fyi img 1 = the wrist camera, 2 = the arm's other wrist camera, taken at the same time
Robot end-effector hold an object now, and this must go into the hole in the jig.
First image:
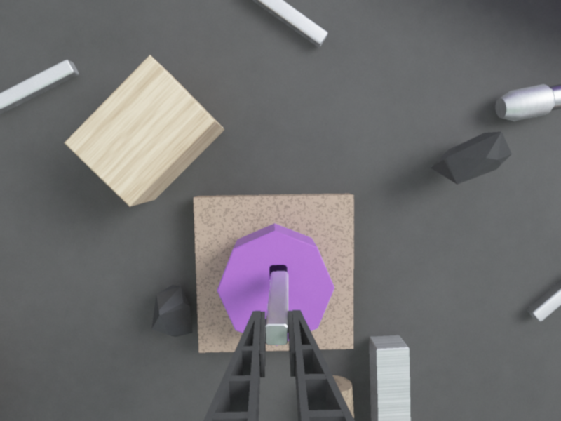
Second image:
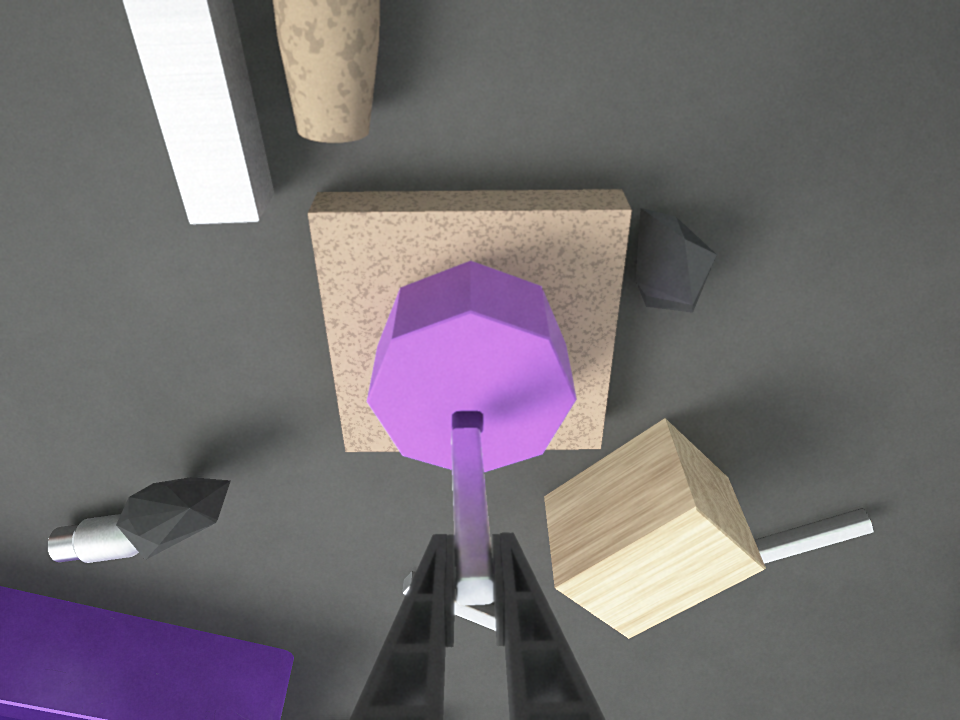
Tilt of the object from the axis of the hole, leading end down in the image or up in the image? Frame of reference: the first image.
up
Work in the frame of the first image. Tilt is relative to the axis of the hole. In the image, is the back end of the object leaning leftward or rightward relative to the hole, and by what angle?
Leftward, 2.5°
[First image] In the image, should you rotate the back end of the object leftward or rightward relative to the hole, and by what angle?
Rightward, 2.5°
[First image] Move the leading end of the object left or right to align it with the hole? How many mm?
0.6 mm left
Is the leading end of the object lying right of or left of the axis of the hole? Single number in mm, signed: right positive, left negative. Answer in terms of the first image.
+0.6
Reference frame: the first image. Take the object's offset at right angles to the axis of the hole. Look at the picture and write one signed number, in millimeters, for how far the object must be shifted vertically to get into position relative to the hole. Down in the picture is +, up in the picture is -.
-0.7 mm
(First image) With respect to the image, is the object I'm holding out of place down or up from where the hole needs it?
down
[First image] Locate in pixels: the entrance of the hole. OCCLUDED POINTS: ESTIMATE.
[278, 273]
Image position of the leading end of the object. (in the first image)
[279, 279]
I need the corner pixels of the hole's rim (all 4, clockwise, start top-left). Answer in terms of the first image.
[268, 264], [287, 264], [287, 282], [269, 282]
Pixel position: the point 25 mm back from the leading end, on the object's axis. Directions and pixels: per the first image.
[278, 301]
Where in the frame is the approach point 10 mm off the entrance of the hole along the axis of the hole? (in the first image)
[278, 279]
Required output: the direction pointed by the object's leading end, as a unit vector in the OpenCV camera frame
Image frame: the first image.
[0.02, -0.19, 0.98]
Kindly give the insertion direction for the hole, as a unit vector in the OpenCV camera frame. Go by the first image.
[-0.02, -0.10, 1.00]
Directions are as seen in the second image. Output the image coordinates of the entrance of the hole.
[467, 423]
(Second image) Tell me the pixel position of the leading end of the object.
[465, 439]
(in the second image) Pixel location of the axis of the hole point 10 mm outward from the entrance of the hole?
[467, 447]
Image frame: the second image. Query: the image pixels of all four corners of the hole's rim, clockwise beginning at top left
[451, 411], [483, 410], [483, 434], [452, 435]
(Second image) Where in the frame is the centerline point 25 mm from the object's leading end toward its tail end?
[469, 501]
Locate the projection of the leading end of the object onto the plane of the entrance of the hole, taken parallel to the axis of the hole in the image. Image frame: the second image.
[465, 421]
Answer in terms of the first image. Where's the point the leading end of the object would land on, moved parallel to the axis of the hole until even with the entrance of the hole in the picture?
[279, 275]
